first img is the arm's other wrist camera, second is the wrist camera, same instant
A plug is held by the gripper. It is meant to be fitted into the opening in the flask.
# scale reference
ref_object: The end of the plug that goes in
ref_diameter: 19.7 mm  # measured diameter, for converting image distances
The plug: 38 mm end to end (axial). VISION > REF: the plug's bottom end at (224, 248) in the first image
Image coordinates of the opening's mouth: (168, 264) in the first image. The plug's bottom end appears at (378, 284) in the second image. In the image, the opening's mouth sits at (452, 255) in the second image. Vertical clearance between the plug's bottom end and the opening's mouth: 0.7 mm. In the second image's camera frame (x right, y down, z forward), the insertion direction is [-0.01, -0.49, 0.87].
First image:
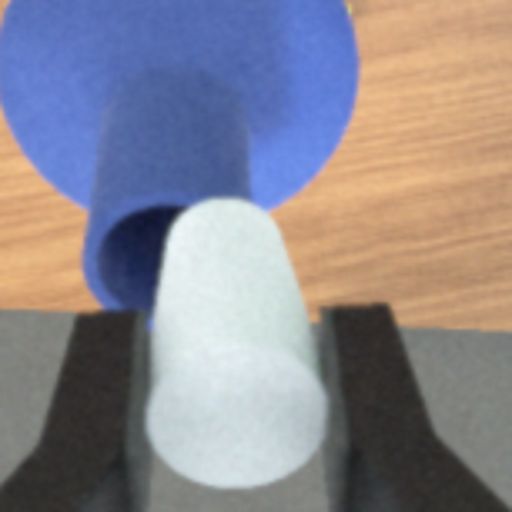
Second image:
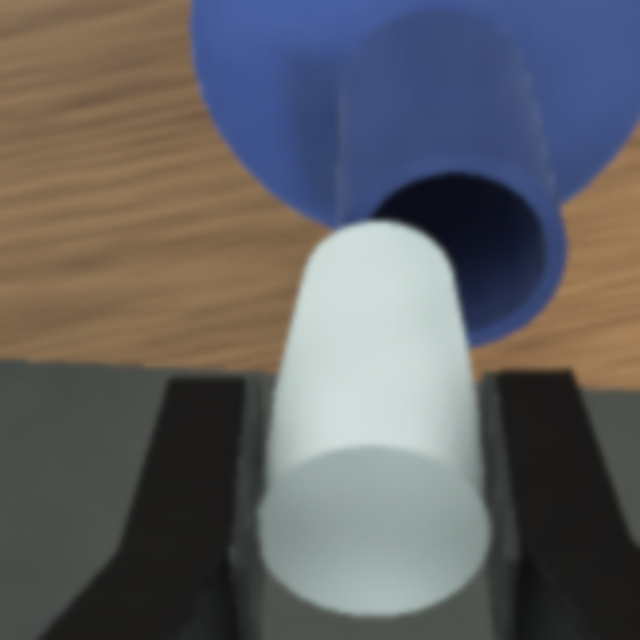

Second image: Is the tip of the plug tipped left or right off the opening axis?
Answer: Right
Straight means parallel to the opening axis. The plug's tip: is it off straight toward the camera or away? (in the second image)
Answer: Toward, by 3°.
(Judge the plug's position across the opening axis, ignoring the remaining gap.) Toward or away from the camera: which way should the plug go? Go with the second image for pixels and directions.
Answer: Toward the camera
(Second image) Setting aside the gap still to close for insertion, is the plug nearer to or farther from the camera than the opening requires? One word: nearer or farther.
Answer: farther
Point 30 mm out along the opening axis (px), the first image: (161, 405)
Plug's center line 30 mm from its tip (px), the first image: (234, 377)
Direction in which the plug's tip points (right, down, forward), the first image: [-0.04, -0.47, 0.88]
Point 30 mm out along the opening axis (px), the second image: (471, 424)
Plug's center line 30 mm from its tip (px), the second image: (374, 473)
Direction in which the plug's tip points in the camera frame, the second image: [0.02, -0.55, 0.84]
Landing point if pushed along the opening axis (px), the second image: (378, 281)
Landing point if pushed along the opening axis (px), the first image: (224, 245)
